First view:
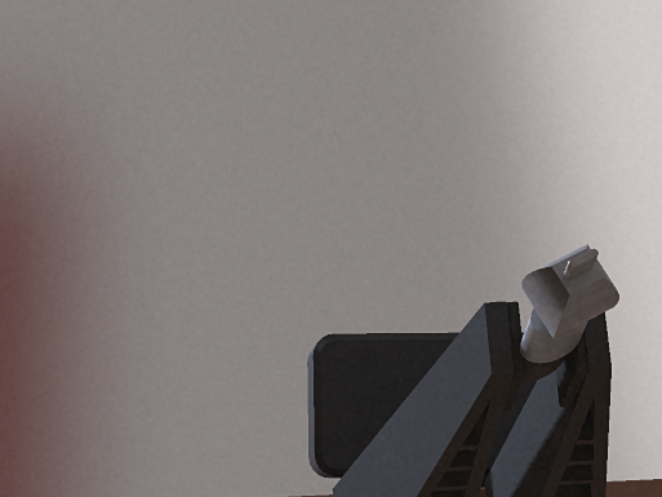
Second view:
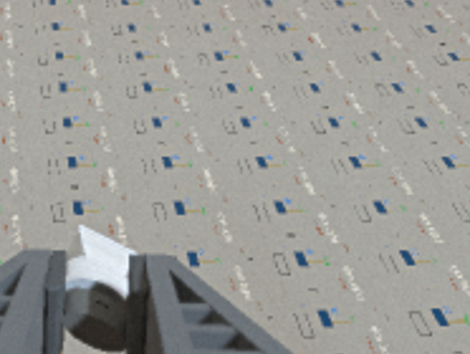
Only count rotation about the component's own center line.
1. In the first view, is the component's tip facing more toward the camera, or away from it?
toward
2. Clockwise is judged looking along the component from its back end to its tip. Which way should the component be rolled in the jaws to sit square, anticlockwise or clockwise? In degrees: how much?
25° anticlockwise
